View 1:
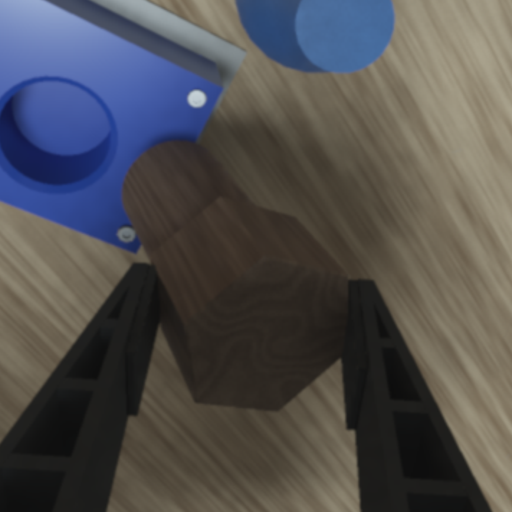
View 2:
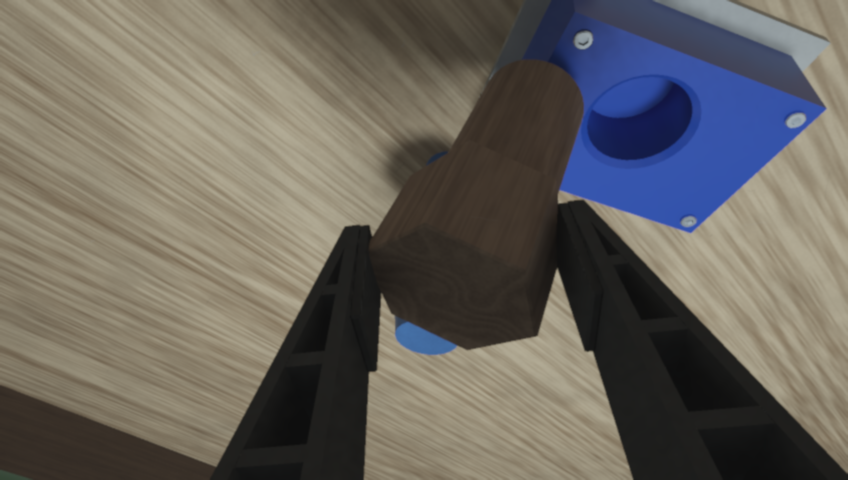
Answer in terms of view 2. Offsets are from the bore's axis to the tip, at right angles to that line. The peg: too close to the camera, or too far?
Too close
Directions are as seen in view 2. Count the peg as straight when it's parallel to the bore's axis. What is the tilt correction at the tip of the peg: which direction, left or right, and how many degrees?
Left, 14°
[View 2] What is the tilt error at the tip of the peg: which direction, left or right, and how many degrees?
Right, 14°
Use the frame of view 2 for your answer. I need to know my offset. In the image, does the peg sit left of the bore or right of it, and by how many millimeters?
Left of it, 28.7 mm
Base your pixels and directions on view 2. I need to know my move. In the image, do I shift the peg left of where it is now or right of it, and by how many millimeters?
Right of it, 28.7 mm
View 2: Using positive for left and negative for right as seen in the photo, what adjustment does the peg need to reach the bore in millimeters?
-28.7 mm
